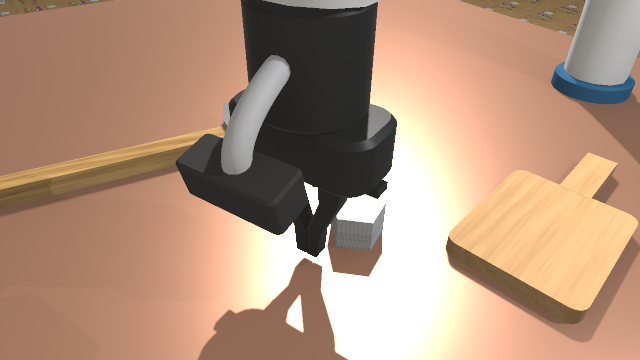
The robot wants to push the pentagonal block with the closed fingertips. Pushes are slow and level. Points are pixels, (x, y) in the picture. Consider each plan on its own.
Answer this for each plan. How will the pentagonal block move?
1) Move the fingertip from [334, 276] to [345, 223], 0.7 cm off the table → It slides, and turns clockwise by about 30° (seen from above).
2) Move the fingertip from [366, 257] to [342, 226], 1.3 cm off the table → It slides, and turns clockwise by about 25° (seen from above).
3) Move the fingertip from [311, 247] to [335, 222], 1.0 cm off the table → It slides, and turns clockwise by about 15° (seen from above).
